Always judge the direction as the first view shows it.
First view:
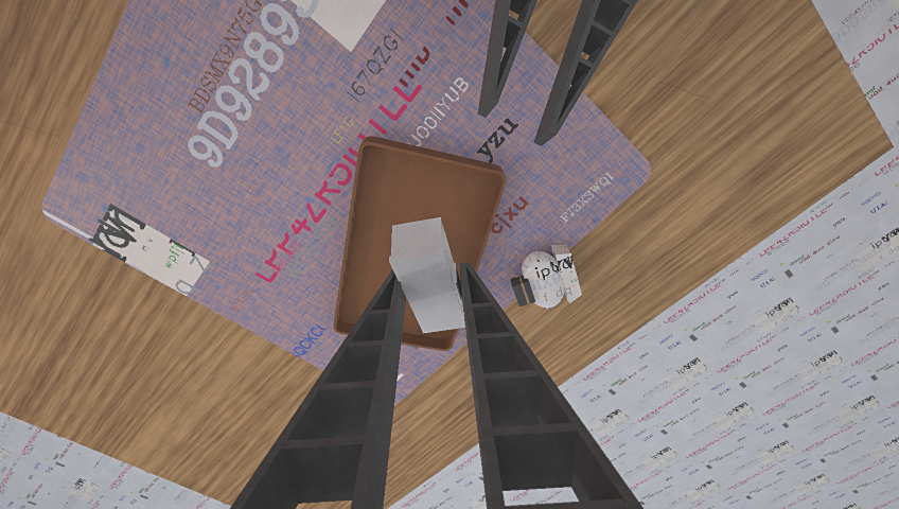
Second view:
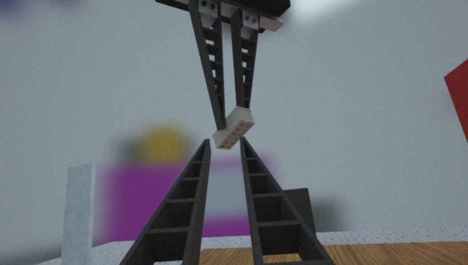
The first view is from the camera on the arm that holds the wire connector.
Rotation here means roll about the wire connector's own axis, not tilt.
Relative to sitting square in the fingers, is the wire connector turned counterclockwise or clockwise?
Counterclockwise
